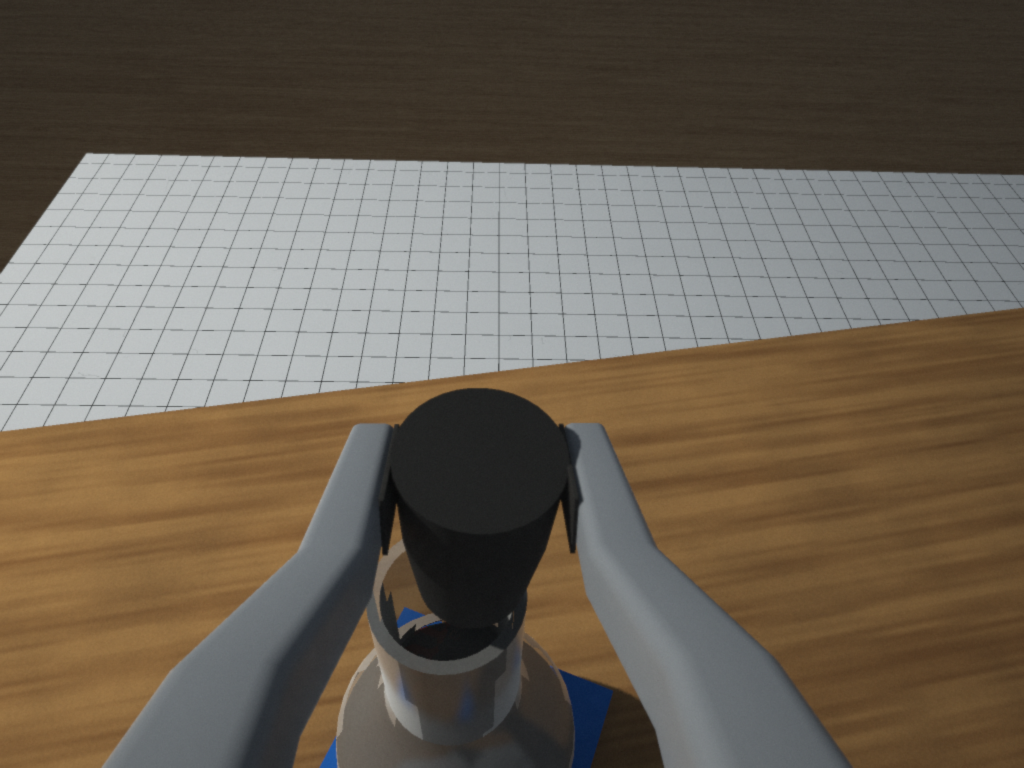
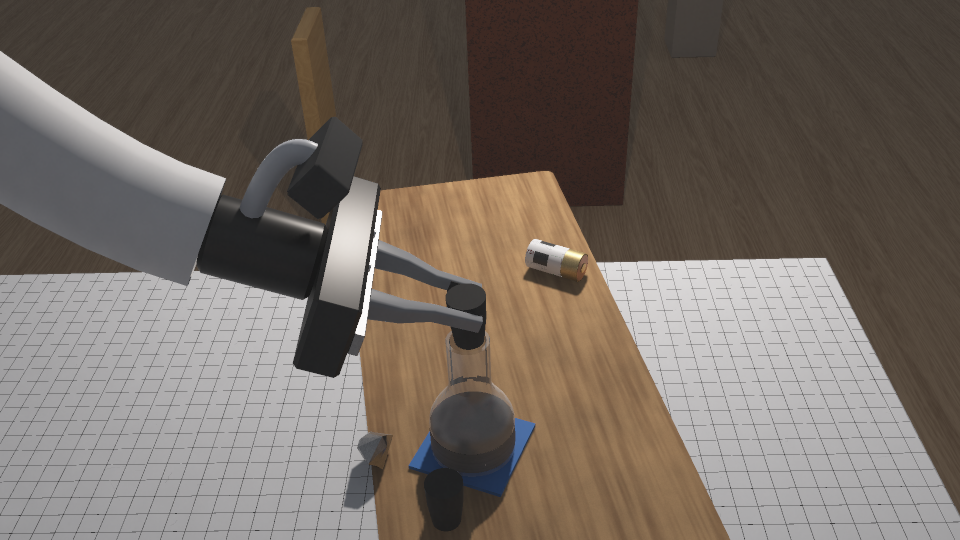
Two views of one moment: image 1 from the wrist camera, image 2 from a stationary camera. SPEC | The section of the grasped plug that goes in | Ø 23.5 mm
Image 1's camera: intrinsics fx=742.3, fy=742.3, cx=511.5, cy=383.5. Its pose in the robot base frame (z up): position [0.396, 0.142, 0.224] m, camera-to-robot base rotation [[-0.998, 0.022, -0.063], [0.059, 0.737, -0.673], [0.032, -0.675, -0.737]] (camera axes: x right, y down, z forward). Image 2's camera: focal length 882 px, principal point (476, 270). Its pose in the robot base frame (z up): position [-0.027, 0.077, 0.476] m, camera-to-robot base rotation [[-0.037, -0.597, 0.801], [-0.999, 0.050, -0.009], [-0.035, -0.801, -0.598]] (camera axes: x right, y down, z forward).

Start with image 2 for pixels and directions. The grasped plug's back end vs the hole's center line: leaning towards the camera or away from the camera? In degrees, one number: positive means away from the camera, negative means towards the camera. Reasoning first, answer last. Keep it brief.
If it were straight, the grasped plug would be seen about 49° from end-on
It's seen about 47° from end-on
Its back end leans 49 - 47 = 2° towards the camera, so its bottom points away from the camera
=> -2
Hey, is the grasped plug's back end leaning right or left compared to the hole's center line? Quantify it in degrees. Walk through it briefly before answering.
Bottom at (469, 339)
30 mm back along its center line: (466, 303)
If it were straight, that would be at (467, 302)
The difference has a component of 1.1 px left
At about 1.63 px/mm, that's 1.1 / 1.63 = 0.7 mm
Its back end leans asin(0.7 / 30) = 1° that way, so its bottom points right
=> 1° left
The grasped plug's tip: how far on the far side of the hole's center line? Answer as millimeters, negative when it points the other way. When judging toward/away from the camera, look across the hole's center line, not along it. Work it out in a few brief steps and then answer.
Image 2: bottom at (469, 339), hole at (467, 340)
Image 1: bottom at (472, 575), hole at (447, 594)
Let g be the gap along the axis, d the offset away from image 2's camera, and s the offset to the right in image 2
s ≈ 1.1 mm
In image 2 it looks 0.5 mm out along the axis: 0.75 g + 0.66 d = 0.5
In image 1 it looks 4.6 mm across the axis (right is positive): -1.0 d + 0.06 s = 4.6
Solving: g = 4.7 mm, d = -4.5 mm
=> -4.5
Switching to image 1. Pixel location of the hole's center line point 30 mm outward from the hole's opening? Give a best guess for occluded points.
(440, 500)
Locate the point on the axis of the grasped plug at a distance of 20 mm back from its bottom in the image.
(476, 515)
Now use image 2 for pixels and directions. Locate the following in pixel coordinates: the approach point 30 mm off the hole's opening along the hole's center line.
(465, 303)
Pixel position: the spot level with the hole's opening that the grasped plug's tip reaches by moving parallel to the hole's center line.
(469, 344)
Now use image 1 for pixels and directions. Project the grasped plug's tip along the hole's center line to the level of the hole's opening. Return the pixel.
(472, 587)
